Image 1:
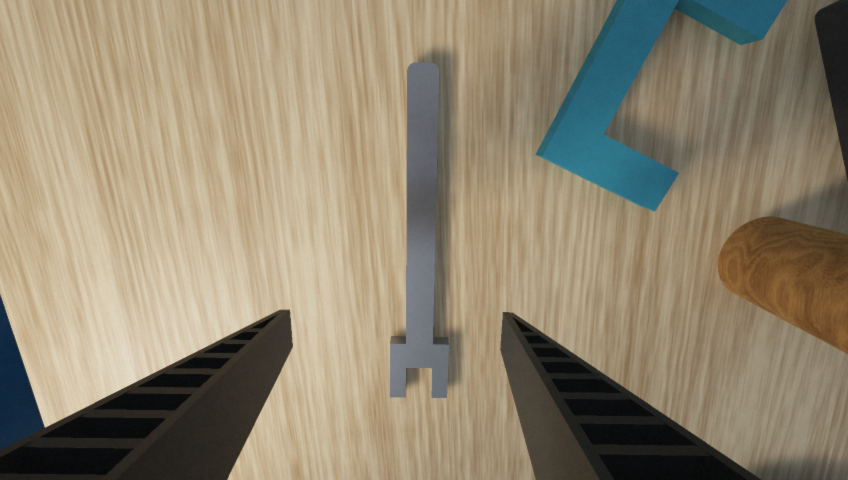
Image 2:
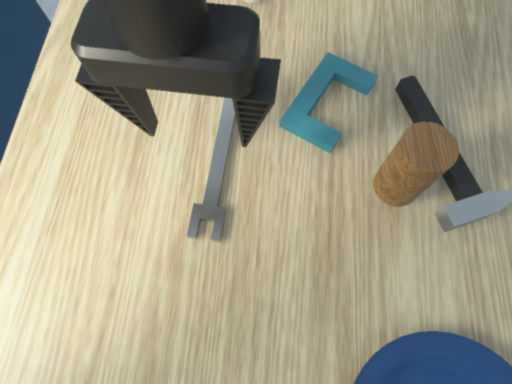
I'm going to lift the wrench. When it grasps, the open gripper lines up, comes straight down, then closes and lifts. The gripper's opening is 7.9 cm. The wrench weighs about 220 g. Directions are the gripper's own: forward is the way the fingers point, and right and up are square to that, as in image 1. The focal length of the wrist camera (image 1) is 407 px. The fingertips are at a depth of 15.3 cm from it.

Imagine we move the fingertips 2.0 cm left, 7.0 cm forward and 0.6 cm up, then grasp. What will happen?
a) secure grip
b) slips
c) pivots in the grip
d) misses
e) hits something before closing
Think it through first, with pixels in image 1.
Open fingertips: (294, 257) and (441, 258)
Their height above the table: 0.5 cm
Way in: clear.
The fingers overlap it by 0.4 cm from their tips.
Width at the pads: 1.4 cm
Once gripped, the pads press on it head-on.
Weight: about 220 g
Center of mass: (420, 261), 0.2 cm horizontally from the middle of where it's gripped
The pads can hold that.
Answer: a

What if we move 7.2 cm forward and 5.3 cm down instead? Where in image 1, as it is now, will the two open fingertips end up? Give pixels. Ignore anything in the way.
(337, 353) and (473, 355)

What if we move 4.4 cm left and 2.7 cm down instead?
(184, 388) and (385, 391)

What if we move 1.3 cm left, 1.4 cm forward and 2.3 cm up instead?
(265, 257) and (465, 260)

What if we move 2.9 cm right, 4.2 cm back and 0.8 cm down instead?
(348, 424) and (628, 428)

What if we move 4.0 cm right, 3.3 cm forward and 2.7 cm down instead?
(403, 348) and (570, 350)

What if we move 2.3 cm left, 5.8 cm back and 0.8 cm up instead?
(110, 413) and (448, 417)

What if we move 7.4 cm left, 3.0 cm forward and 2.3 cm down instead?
(155, 340) and (326, 342)
